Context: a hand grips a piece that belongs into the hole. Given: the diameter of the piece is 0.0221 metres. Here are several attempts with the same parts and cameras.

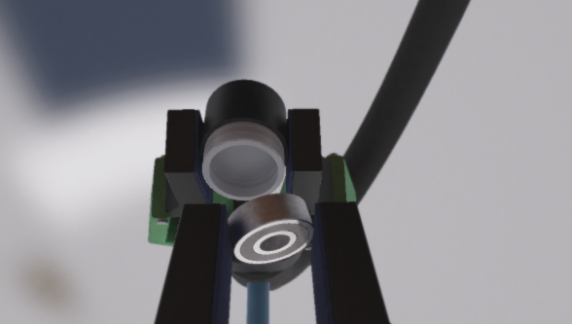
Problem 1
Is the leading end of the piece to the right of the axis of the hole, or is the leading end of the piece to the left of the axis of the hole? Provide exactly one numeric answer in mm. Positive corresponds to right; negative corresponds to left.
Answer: 7.0

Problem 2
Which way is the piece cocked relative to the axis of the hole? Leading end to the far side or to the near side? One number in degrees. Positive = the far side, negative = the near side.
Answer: -10
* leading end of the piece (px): x=267, y=217
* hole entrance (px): x=243, y=172

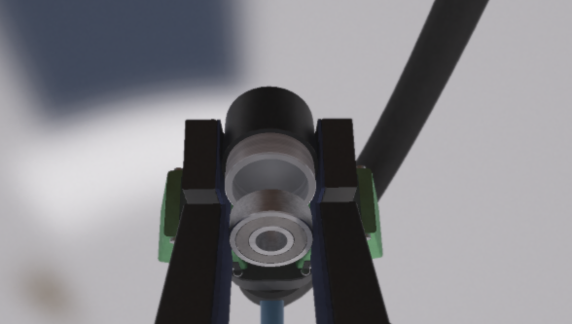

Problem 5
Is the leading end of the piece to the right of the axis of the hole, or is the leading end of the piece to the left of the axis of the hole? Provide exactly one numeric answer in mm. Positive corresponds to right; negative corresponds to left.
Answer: 0.0

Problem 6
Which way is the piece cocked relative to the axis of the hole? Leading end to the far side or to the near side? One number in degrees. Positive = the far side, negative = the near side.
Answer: 0
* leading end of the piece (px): x=271, y=218
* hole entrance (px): x=270, y=189
